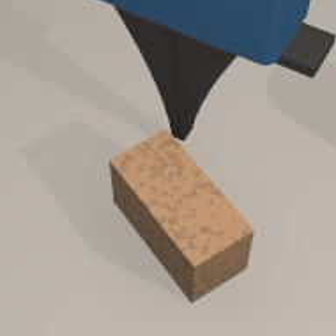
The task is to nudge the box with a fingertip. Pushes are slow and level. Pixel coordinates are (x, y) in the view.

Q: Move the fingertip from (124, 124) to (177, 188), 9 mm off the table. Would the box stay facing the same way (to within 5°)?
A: No.
